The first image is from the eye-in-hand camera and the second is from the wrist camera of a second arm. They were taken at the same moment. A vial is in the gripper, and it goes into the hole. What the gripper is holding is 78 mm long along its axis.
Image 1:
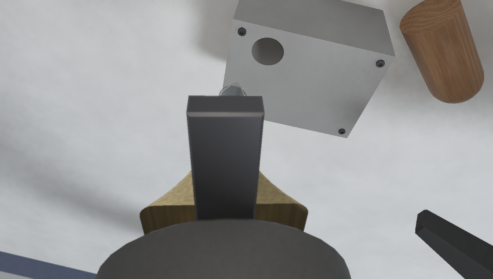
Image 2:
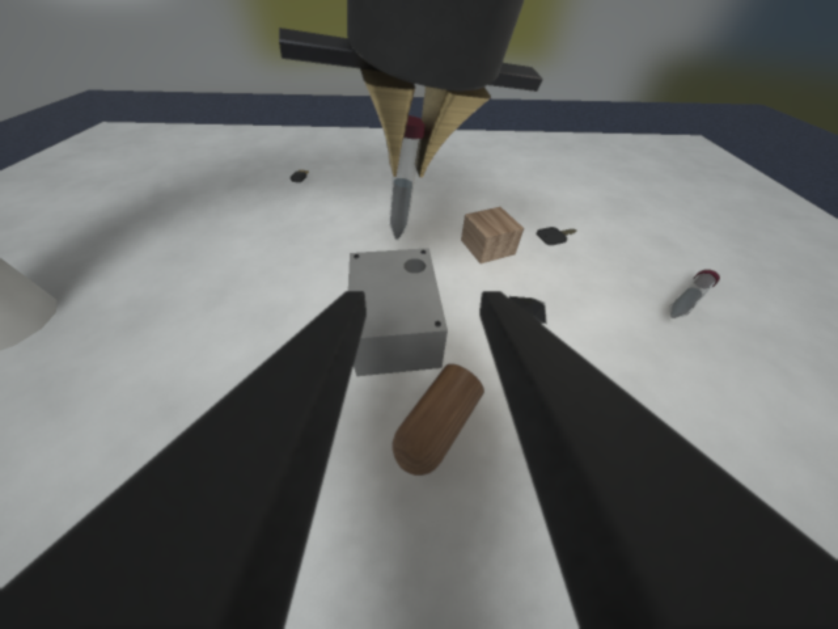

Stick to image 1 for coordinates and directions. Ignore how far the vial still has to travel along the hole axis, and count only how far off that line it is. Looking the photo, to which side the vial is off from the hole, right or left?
Left

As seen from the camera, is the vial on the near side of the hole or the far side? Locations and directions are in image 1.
far

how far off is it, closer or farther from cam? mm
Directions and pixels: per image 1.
farther, 12.1 mm

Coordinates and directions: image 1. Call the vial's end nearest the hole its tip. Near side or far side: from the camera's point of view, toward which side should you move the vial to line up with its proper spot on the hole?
Near side

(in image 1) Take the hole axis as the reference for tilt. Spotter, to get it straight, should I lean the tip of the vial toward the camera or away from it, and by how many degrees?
Toward the camera, 8°

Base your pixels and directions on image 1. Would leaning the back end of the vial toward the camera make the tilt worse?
Yes
